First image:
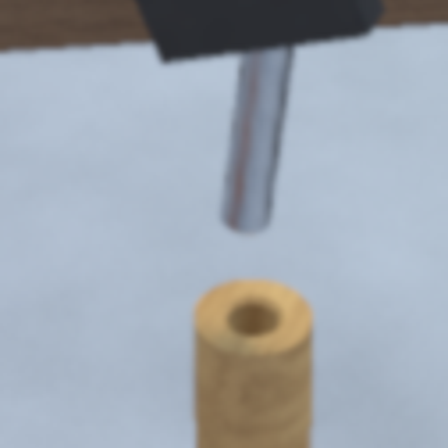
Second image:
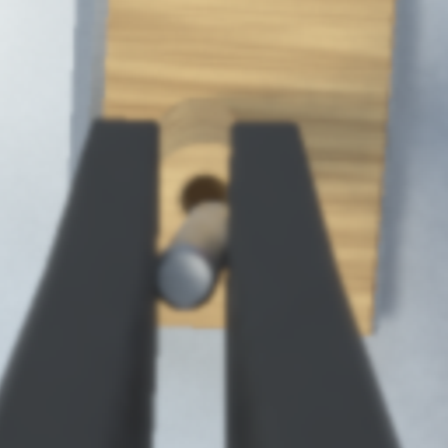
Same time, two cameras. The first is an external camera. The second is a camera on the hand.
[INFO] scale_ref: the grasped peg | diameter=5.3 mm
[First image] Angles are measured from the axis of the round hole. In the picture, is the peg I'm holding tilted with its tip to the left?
Yes
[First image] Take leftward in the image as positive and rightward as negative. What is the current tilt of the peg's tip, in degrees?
7°
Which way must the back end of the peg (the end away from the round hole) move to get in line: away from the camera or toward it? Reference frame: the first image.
Toward it
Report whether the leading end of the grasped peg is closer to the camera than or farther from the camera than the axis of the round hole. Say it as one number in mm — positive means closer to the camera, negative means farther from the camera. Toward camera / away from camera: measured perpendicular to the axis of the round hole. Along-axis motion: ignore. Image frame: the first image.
0.1
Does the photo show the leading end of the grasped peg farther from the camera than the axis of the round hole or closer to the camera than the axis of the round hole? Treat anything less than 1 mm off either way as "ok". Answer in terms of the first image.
ok
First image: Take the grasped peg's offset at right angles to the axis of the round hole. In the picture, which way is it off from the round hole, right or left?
left
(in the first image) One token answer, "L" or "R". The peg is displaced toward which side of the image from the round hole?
L
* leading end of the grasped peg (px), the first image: (244,224)
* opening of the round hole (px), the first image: (252,315)
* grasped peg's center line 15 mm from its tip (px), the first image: (261,96)
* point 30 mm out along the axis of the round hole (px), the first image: (252,67)
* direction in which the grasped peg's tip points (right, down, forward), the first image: [-0.09, 0.92, 0.39]
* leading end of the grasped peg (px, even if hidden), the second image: (212,227)
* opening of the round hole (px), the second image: (206,200)
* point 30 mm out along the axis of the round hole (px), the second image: (213,257)
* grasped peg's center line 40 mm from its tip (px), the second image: (188,271)
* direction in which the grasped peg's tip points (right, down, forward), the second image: [0.04, -0.08, 1.00]
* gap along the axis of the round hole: 11.5 mm
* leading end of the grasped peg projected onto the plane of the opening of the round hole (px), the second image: (209,207)
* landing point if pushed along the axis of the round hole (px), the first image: (244,316)
